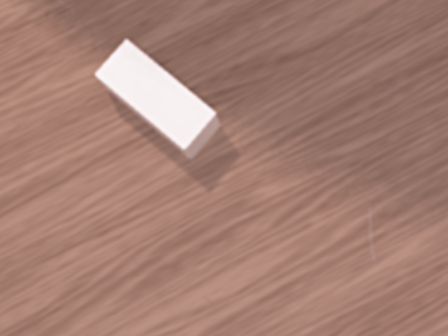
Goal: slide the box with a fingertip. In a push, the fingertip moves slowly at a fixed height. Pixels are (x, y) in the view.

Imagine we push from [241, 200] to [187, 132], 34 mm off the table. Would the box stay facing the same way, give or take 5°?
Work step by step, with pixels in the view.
In the view, it goes mostly up.
The center of mass is at [159, 100]. Projected to the push's height, it's at [156, 96].
The push's line passes through the center of mass.
Pushing up, through the center of mass, slides it with almost no turn.
Answer: Yes
